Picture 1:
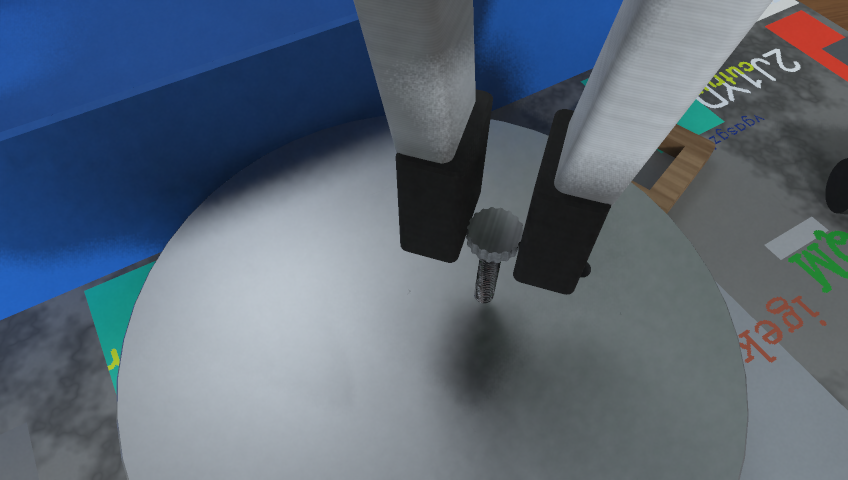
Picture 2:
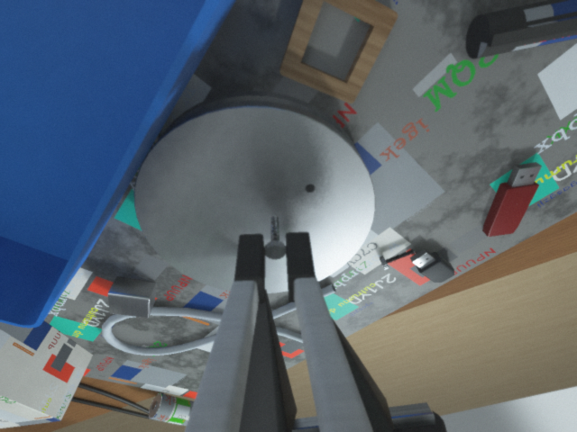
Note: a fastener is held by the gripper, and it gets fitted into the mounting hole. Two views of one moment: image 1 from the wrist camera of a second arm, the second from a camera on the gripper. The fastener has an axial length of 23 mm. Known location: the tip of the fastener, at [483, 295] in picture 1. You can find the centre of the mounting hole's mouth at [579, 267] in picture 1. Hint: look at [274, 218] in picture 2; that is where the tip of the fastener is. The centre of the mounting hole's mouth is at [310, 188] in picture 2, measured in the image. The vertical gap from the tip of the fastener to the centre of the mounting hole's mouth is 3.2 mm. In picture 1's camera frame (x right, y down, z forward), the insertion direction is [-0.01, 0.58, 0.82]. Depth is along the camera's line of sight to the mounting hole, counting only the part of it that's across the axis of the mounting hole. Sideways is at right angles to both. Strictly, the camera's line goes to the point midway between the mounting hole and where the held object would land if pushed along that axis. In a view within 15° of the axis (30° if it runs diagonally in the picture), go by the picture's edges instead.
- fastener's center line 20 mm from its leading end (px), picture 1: [493, 239]
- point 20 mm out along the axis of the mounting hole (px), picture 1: [604, 209]
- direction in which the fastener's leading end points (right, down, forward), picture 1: [0.00, 0.55, 0.83]
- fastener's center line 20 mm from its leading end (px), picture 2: [275, 247]
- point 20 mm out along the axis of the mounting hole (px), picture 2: [315, 214]
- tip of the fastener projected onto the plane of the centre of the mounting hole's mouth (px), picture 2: [274, 214]
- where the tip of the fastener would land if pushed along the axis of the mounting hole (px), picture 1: [482, 303]
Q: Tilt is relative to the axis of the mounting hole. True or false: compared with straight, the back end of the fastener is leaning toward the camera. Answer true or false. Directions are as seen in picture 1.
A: true
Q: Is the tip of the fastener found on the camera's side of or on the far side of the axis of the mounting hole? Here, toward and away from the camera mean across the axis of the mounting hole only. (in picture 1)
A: camera's side
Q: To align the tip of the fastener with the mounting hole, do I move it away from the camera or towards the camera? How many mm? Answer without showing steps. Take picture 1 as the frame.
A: away, 16 mm
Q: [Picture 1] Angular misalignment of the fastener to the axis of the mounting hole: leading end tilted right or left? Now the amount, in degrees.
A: 0°
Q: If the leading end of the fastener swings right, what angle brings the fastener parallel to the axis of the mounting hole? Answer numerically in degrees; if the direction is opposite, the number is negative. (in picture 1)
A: 0
